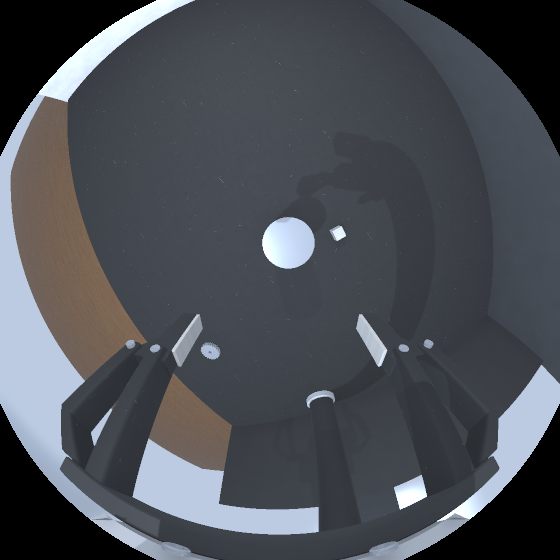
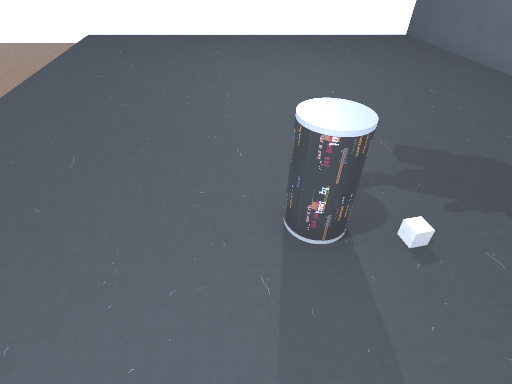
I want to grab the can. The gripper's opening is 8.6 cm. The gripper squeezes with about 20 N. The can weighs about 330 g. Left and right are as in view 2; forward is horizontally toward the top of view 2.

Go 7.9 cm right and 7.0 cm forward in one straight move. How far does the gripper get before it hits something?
All the way
